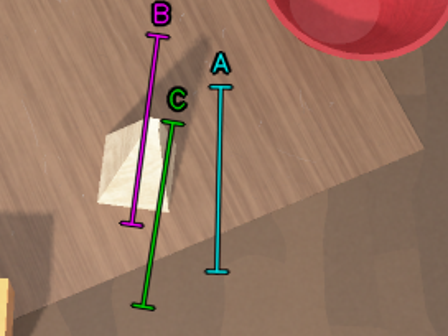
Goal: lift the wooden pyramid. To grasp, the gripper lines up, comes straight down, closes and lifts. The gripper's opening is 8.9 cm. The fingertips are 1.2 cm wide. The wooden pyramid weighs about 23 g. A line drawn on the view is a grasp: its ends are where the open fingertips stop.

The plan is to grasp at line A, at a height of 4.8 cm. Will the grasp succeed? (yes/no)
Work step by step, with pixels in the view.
Open fingertips: (217, 271) and (220, 87)
Way in: clear.
Between the pads: nothing. They close 1.9 cm to the side of it.
Answer: no
